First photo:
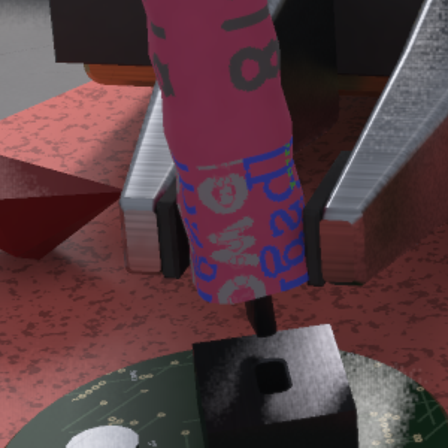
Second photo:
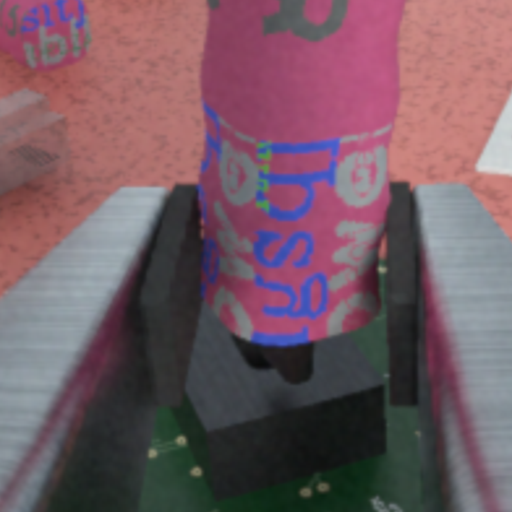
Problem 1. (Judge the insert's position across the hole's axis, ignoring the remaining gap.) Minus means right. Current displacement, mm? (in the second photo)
-2.2 mm
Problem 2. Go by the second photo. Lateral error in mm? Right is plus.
2.2 mm
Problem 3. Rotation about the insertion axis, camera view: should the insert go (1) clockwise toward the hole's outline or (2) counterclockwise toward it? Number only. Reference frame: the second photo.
1
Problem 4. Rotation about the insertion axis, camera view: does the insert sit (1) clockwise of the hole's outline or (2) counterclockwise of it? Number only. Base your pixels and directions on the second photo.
2
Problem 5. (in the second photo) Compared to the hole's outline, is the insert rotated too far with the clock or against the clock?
against
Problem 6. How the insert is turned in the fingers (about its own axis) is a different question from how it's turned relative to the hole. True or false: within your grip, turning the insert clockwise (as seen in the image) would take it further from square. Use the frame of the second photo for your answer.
False
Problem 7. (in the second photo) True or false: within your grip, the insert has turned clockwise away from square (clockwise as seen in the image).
False
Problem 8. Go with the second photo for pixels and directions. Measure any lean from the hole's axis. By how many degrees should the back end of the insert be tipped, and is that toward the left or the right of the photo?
5.0°, toward the left.
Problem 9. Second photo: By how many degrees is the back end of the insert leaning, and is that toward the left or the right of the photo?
5.0°, toward the right.
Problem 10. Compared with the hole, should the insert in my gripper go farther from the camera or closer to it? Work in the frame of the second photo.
It should go farther from the camera.
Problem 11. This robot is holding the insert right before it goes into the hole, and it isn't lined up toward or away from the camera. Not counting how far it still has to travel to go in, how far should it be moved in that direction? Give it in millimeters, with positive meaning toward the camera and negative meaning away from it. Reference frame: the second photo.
-6.9 mm
